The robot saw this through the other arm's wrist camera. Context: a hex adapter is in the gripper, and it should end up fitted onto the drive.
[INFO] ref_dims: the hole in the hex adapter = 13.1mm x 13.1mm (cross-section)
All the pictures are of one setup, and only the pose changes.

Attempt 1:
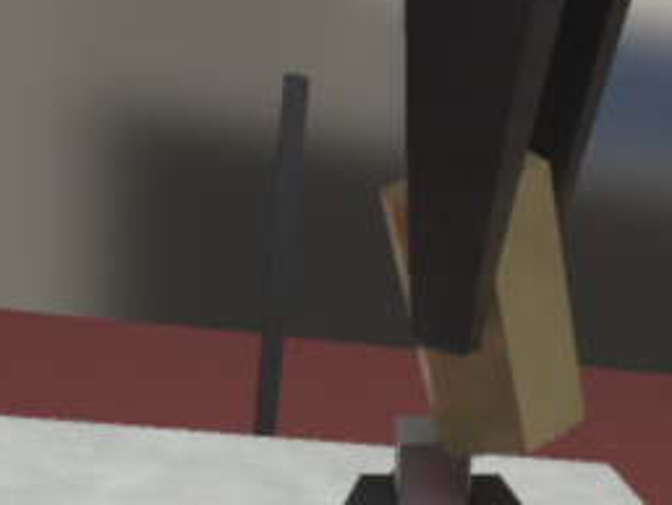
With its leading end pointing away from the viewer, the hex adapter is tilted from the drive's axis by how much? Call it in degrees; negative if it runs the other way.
+5.3

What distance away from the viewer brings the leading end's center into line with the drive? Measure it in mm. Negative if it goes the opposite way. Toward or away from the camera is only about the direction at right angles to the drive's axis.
+3.8
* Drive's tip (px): (432, 428)
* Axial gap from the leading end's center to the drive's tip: 3.0 mm

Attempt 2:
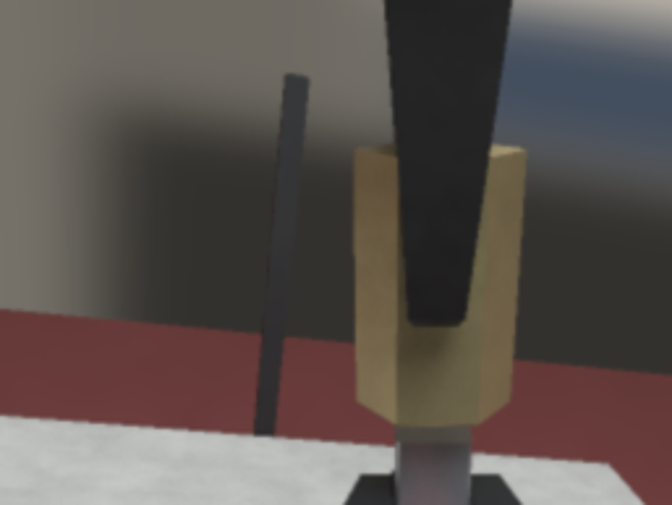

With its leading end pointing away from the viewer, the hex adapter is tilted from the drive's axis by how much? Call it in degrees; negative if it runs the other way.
0.0

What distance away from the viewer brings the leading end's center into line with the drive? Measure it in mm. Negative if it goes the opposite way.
0.0
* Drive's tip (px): (432, 428)
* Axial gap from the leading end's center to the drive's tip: 4.7 mm

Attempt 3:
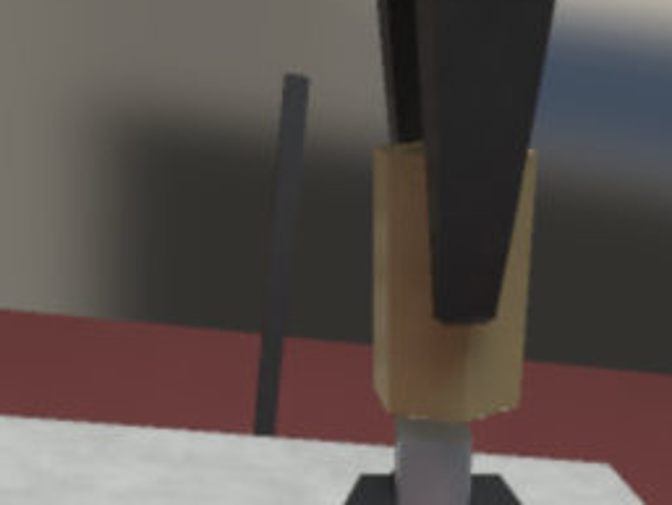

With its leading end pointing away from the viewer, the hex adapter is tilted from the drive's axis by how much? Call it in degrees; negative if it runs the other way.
0.0

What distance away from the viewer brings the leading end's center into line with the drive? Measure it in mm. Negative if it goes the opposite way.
-3.3
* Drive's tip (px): (432, 428)
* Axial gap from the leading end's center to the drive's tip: 4.5 mm

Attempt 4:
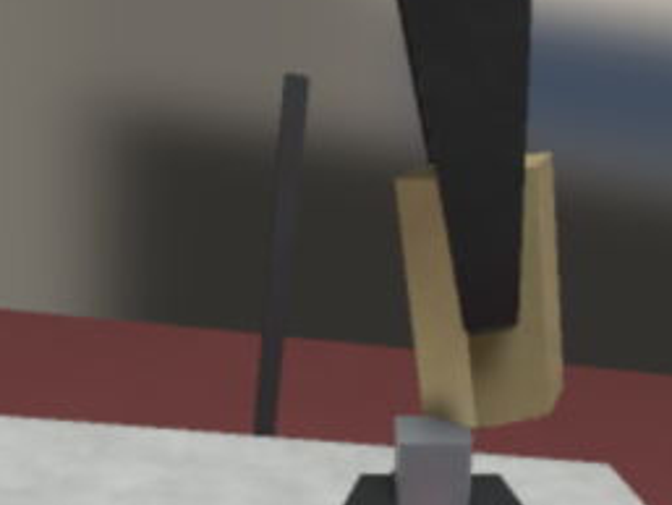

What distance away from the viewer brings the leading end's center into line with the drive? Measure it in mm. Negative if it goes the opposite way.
-9.6
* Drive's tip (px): (432, 428)
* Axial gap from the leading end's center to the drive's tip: 1.8 mm

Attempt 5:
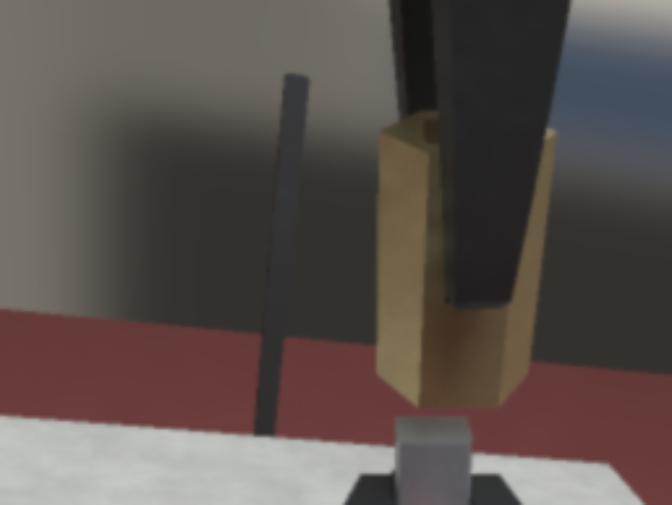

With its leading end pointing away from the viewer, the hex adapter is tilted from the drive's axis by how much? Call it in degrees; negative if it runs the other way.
+10.4

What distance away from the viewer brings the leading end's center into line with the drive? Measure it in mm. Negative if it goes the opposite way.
-4.2
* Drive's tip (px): (432, 428)
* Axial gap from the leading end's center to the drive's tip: 8.1 mm

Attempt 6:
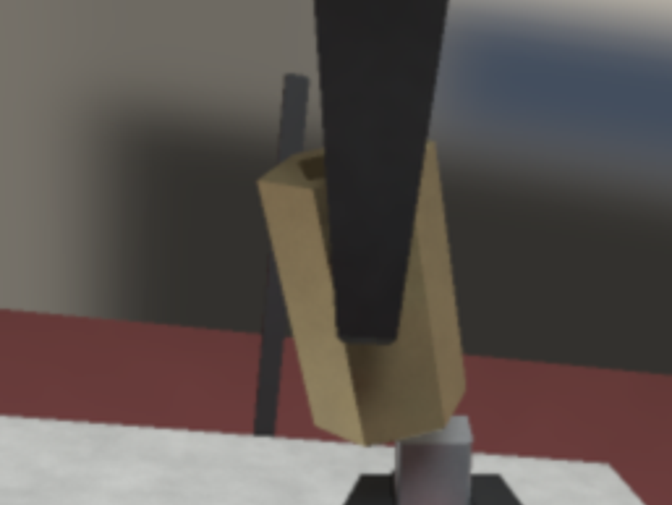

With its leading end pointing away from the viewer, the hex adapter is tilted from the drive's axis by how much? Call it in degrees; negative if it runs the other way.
+7.9

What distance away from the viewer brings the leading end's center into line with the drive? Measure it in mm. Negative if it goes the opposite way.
+3.5
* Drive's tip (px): (432, 428)
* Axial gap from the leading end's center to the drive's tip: 4.9 mm

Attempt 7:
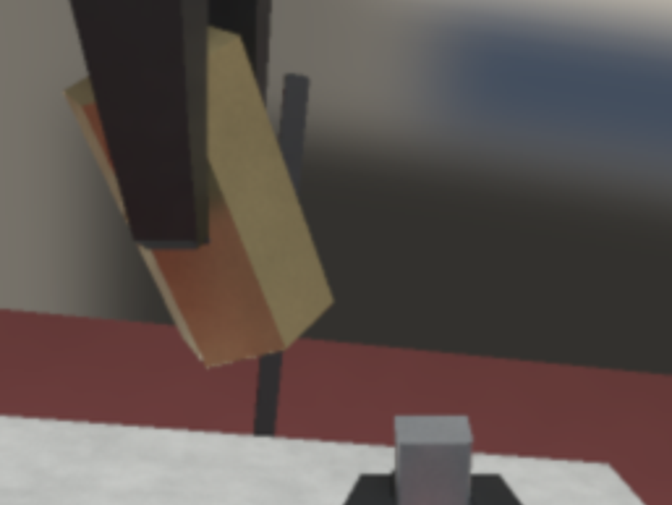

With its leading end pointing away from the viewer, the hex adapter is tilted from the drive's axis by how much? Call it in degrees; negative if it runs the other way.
+14.0

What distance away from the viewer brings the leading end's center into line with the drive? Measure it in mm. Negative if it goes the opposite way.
+0.8
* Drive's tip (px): (432, 428)
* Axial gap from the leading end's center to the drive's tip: 19.0 mm

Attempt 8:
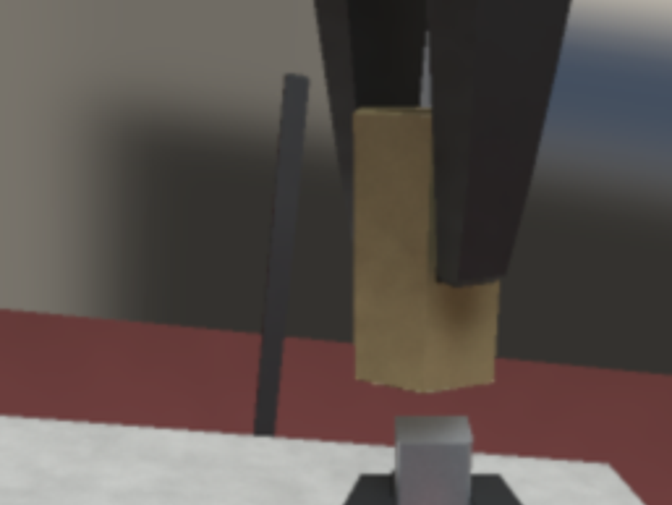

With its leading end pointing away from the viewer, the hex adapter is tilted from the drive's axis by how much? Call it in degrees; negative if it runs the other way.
-0.6

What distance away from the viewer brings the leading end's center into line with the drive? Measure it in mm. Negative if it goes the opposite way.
-2.3
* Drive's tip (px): (432, 428)
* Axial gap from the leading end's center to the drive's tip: 9.7 mm
